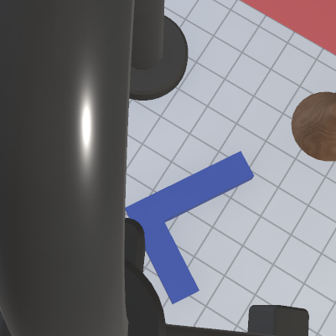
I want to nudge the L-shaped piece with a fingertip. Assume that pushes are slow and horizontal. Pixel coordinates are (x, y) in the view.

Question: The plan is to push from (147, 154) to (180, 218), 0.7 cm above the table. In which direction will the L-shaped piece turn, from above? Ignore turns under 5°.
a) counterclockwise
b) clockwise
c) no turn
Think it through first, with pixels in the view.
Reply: In the view, it goes mostly down.
The center of mass is at (181, 218).
The push's line passes through the center of mass.
Pushing down, through the center of mass, slides it with almost no turn.
Answer: c
